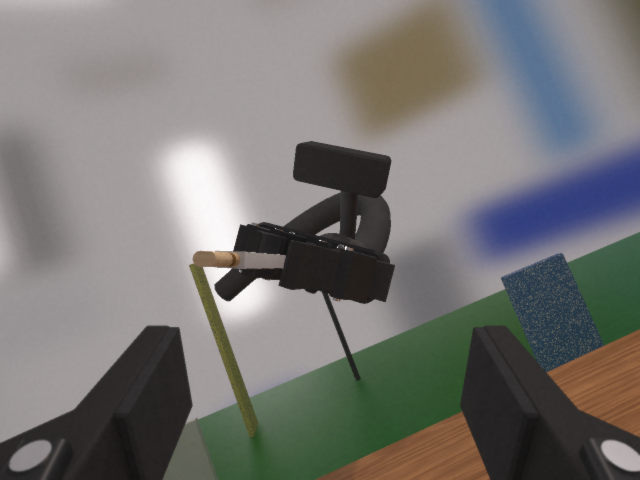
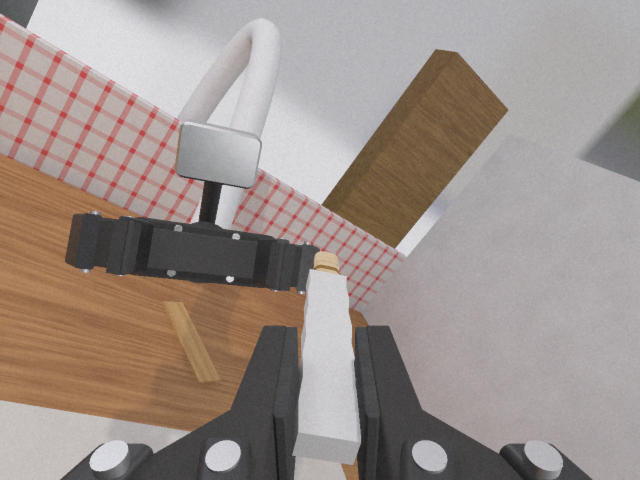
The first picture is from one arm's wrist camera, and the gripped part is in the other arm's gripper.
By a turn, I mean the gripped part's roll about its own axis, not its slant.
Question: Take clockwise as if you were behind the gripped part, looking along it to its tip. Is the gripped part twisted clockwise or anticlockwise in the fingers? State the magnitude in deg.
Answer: 13° clockwise
